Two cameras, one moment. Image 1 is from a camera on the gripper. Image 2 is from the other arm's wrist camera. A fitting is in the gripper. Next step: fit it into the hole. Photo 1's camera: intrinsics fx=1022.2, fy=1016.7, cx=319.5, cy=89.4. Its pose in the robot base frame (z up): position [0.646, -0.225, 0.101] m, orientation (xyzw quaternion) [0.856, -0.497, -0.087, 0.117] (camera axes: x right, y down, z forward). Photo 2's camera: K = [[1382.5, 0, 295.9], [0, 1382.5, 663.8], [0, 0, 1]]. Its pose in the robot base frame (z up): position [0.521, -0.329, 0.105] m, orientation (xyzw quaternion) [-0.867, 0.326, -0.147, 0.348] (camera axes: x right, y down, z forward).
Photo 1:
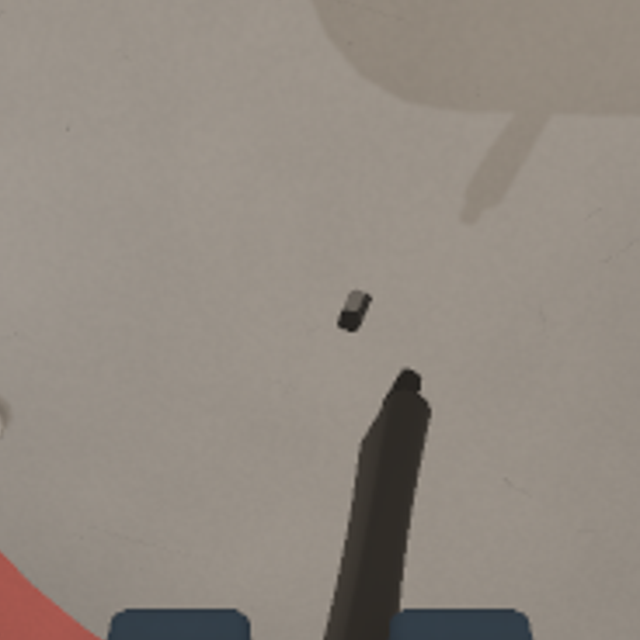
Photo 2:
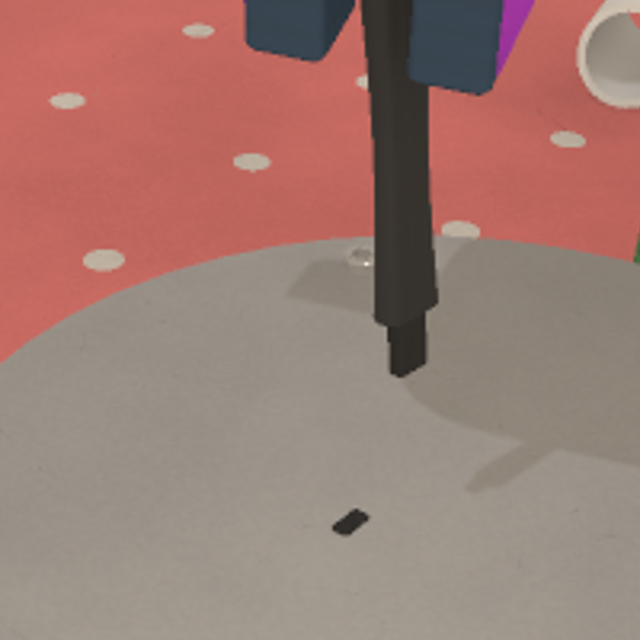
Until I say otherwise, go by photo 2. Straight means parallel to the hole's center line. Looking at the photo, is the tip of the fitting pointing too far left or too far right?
It's pointing too far right.
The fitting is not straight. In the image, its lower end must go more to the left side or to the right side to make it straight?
left
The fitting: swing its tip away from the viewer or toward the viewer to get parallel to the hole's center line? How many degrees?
away, 5°
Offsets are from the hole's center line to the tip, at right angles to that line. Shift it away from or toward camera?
Toward
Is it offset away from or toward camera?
Away
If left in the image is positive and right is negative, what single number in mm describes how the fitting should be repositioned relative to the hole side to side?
+4 mm
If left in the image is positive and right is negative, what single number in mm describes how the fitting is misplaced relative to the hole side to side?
-4 mm
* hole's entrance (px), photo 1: (354, 311)
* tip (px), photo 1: (402, 389)
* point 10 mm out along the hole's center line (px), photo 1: (354, 366)
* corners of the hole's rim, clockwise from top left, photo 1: (351, 287), (373, 295), (356, 334), (334, 326)
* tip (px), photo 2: (408, 368)
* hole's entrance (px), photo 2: (350, 522)
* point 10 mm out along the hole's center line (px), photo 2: (356, 446)
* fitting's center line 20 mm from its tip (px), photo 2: (401, 164)
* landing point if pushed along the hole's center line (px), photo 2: (393, 513)
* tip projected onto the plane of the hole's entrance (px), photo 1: (393, 283)
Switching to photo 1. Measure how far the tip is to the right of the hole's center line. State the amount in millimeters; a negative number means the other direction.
4
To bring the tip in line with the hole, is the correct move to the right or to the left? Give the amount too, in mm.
left, 4 mm
